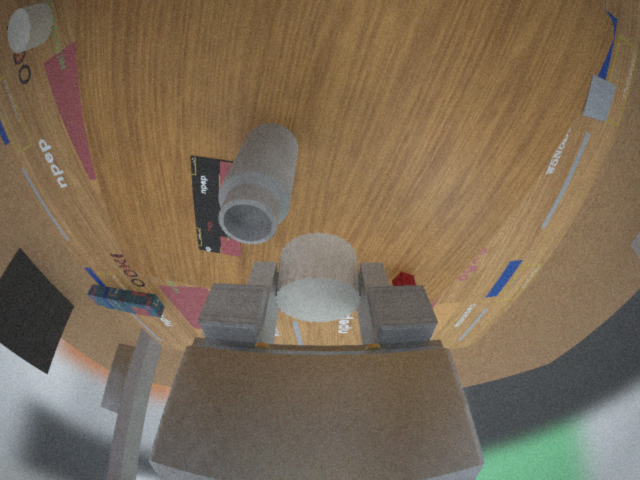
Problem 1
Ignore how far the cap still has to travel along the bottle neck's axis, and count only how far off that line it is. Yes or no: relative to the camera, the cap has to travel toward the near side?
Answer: Yes

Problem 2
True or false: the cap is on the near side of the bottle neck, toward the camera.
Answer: False

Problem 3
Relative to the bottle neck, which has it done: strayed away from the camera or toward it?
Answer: away

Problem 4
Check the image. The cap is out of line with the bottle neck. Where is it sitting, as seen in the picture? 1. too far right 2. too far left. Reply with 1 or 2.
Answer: 1

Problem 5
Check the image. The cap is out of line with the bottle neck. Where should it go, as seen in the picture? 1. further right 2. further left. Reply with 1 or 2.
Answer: 2
